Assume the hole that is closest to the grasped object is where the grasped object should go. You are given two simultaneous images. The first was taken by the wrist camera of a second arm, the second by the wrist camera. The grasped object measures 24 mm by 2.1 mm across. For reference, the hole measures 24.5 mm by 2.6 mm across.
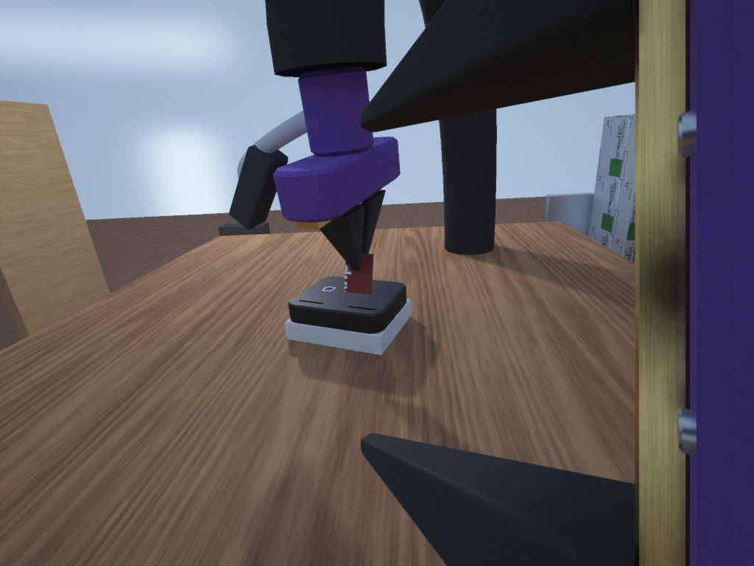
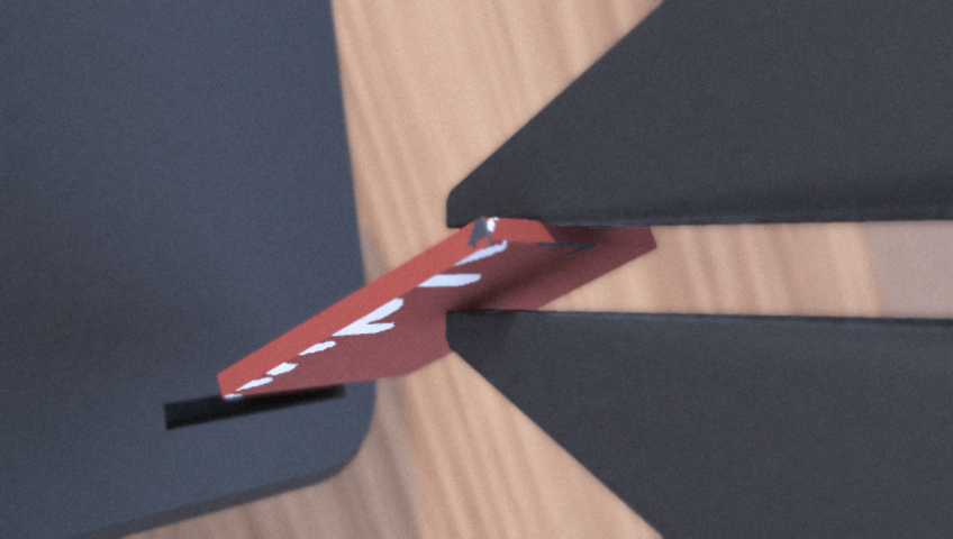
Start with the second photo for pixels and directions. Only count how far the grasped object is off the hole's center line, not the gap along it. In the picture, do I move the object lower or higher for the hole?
Move it lower in the picture.
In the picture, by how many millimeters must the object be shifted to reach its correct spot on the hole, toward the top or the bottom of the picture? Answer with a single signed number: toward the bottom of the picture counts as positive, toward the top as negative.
+2 mm
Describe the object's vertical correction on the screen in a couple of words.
Move it down
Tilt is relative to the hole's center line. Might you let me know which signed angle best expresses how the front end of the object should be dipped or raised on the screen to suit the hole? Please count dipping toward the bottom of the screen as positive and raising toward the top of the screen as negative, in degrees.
-16.5°
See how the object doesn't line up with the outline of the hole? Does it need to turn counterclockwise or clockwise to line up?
counterclockwise
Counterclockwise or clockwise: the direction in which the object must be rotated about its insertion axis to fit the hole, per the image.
counterclockwise
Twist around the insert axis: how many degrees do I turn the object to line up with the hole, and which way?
2.1°, counterclockwise
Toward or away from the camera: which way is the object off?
Toward the camera
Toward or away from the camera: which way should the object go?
Away from the camera
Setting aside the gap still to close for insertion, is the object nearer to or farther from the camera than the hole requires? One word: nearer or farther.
nearer
